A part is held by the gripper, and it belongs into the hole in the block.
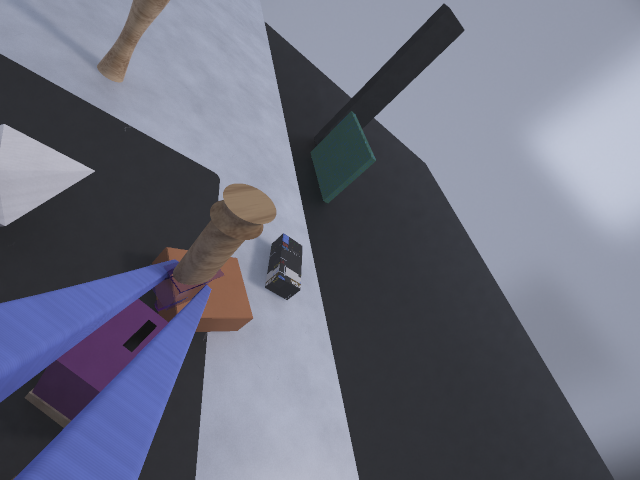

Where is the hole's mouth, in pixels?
(140, 335)

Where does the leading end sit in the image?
(168, 304)

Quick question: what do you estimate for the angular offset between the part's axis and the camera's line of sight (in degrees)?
39.0

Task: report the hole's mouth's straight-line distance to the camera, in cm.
20.7 cm

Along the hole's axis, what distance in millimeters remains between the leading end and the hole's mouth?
28.4 mm

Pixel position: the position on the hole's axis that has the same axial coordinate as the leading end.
(165, 304)

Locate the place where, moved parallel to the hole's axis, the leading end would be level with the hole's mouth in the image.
(143, 334)

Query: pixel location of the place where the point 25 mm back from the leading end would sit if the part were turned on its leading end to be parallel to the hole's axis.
(193, 273)

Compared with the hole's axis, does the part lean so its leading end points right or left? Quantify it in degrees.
0.0 degrees

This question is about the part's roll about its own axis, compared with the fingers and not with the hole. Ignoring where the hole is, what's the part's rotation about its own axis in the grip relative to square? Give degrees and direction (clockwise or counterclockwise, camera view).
20.2° clockwise

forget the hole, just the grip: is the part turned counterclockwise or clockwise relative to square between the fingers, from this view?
clockwise

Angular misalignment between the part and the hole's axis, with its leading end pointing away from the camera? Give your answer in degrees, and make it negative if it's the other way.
0.0

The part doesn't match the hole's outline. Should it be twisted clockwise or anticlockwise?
anticlockwise

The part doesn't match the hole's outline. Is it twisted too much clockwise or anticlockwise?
clockwise

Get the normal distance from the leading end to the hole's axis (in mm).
1.6
